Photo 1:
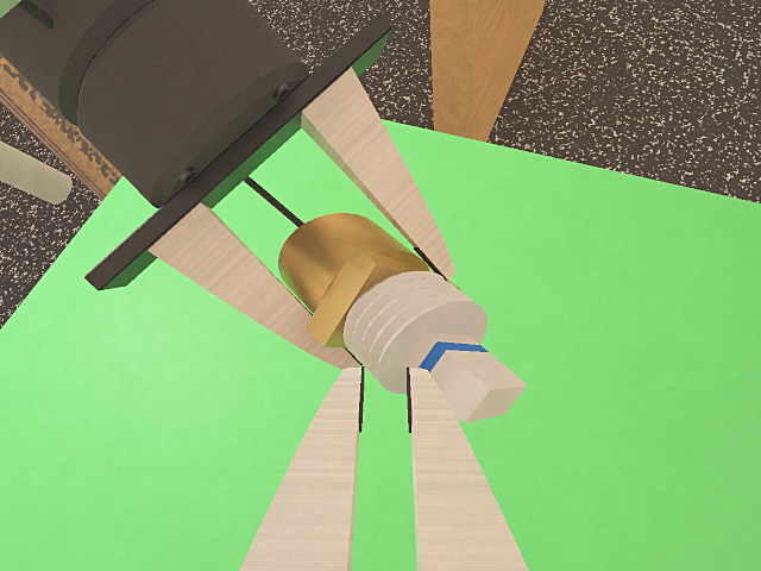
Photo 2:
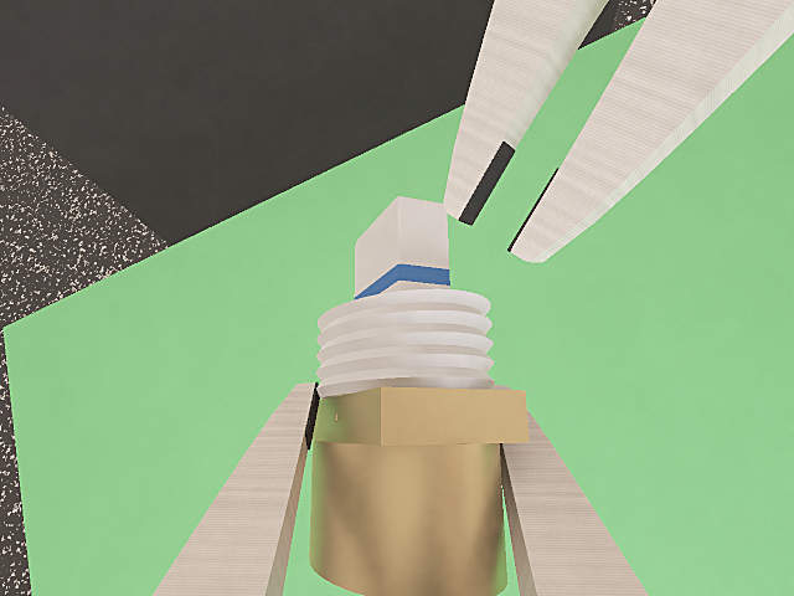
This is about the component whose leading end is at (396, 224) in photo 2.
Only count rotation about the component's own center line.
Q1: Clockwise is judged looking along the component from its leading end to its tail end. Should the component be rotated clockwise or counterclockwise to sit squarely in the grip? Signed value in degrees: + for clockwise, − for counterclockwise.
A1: 22.8
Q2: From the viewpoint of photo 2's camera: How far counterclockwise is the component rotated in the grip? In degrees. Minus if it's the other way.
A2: -22.8
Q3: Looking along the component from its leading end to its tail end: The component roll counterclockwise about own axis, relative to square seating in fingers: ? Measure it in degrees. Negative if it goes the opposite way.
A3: 22.8
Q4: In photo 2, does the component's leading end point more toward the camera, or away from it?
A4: away
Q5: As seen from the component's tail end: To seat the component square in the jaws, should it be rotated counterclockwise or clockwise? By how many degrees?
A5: counterclockwise, 22.8 degrees
